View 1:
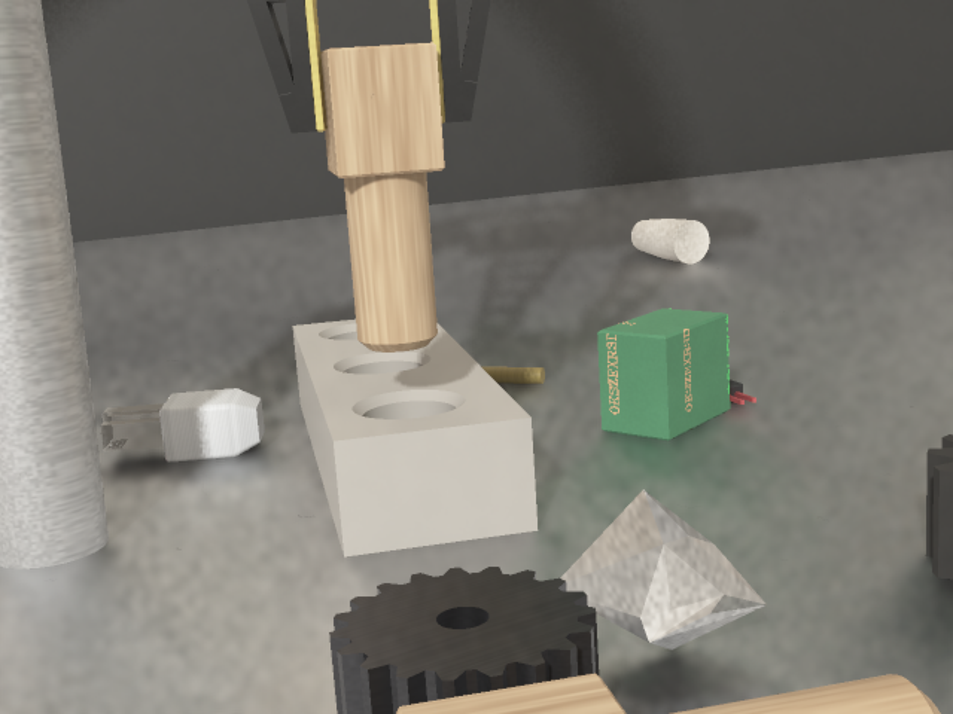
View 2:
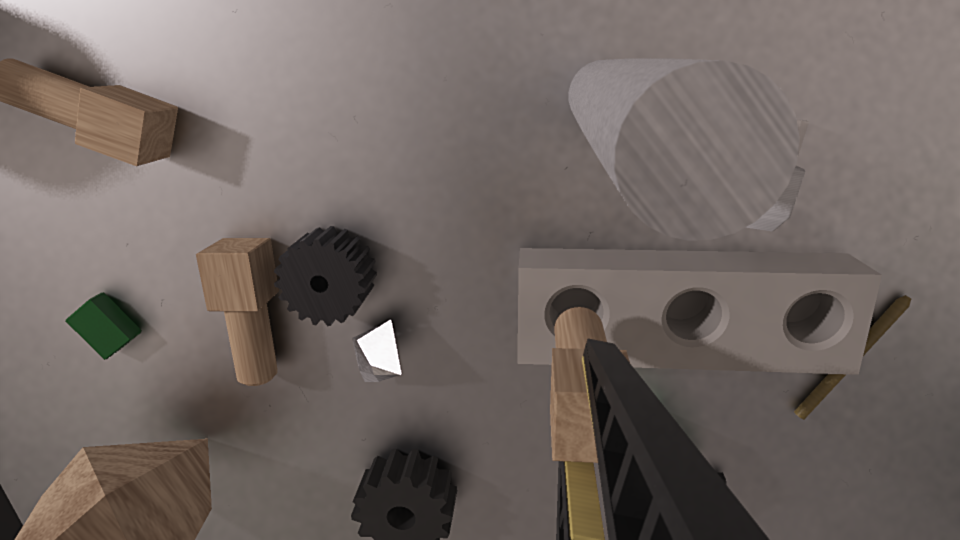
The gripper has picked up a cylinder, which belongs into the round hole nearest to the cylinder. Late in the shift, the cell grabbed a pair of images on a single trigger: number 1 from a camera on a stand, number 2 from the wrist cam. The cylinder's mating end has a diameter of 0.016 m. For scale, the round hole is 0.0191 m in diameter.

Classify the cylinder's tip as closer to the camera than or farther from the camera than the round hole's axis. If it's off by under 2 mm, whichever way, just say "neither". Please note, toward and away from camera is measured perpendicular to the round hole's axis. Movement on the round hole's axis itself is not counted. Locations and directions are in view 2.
neither
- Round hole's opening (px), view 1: [408, 403]
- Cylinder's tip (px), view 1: [398, 345]
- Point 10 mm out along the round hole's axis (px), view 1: [404, 355]
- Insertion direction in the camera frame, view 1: [0.07, 0.97, 0.22]
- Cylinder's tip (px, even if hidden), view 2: [578, 326]
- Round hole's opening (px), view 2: [576, 314]
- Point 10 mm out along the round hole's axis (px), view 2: [578, 327]
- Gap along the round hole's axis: 12 mm
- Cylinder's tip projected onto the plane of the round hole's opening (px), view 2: [575, 311]
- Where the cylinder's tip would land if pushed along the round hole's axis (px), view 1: [403, 404]
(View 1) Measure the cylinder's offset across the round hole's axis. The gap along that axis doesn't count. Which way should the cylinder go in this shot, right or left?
It should go right.
